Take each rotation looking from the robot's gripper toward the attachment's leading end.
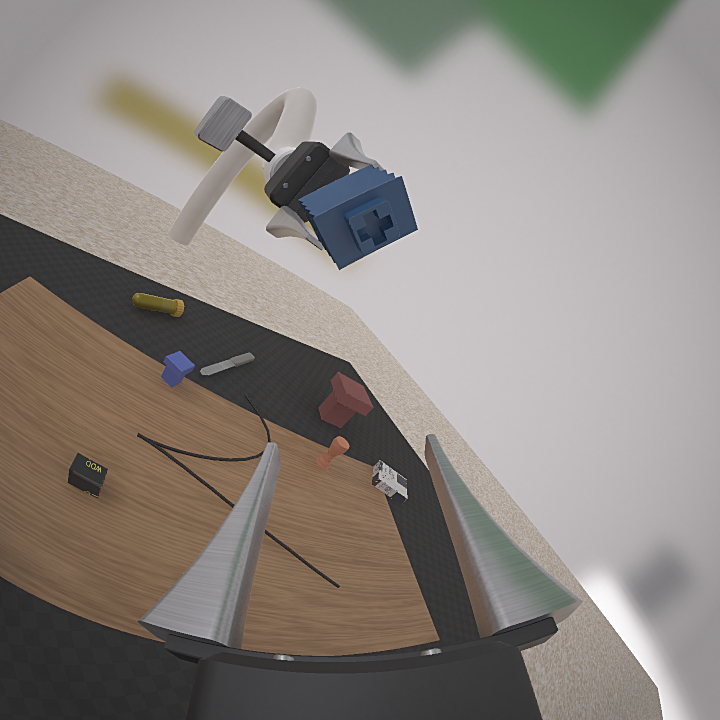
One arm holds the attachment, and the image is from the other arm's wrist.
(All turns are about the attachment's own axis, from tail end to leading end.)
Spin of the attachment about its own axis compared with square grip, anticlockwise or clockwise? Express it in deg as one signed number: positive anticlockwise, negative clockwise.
23
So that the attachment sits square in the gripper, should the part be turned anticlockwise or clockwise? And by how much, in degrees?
Clockwise, 23°
